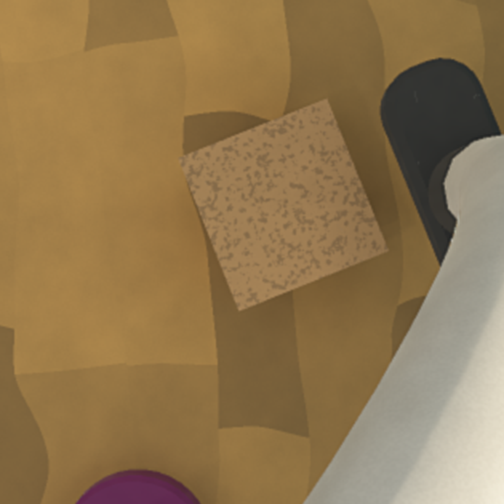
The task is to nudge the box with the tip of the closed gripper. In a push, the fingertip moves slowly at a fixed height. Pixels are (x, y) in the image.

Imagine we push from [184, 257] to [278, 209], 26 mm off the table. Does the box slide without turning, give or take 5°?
Yes.
